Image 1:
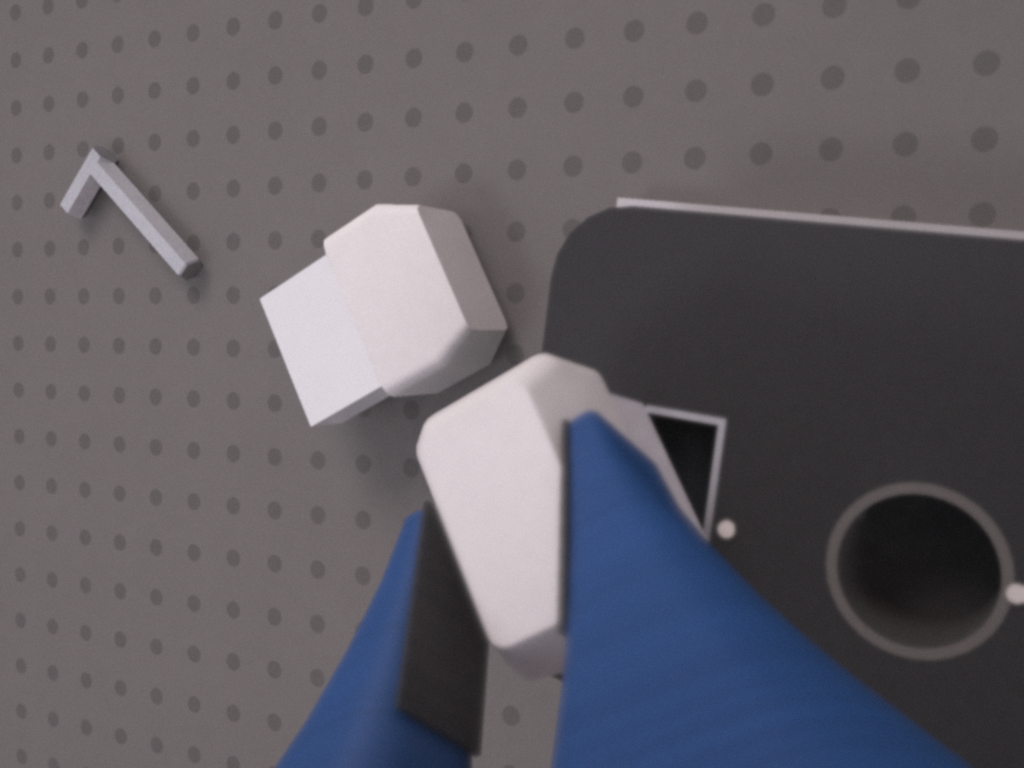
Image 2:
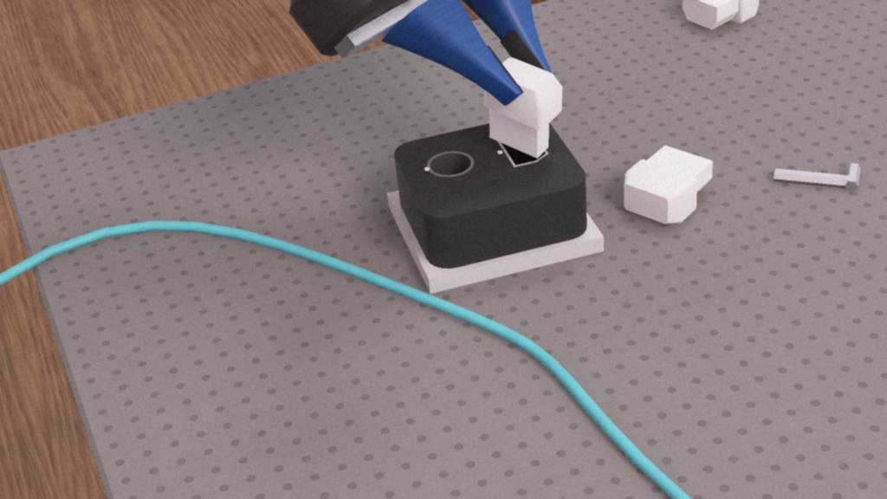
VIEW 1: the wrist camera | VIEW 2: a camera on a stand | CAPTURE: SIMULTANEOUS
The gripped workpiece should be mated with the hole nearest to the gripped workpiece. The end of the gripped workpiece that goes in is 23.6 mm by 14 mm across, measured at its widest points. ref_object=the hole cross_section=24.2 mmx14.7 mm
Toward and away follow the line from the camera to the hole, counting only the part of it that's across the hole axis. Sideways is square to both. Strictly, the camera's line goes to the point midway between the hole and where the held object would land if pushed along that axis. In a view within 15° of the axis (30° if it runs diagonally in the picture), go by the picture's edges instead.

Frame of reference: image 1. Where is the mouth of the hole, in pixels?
[647, 511]
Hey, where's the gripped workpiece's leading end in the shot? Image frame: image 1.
[634, 517]
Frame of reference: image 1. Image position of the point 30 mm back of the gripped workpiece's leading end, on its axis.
[526, 514]
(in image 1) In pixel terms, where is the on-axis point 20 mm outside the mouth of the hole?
[581, 537]
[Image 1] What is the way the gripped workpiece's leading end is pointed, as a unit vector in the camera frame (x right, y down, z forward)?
[0.44, 0.12, 0.89]
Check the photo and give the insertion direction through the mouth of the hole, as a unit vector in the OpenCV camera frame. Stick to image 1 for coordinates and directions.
[0.46, -0.03, 0.89]
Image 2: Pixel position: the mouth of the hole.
[522, 147]
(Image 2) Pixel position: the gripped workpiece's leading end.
[522, 139]
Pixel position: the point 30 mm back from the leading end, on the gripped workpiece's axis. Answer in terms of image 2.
[523, 81]
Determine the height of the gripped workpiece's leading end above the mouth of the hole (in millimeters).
4.0 mm
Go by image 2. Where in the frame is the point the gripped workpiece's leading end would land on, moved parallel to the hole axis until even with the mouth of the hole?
[523, 147]
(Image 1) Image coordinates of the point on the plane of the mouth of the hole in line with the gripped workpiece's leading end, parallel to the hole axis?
[645, 512]
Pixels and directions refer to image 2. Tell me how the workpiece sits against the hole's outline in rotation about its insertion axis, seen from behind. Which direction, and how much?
Counterclockwise, 37.2 degrees
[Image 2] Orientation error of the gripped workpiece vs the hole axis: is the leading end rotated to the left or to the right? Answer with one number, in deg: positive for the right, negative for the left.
-2.9
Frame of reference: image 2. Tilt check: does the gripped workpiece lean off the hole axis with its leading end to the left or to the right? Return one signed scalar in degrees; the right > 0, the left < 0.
-2.9
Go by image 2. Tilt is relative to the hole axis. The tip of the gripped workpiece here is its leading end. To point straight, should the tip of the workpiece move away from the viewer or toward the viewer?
toward
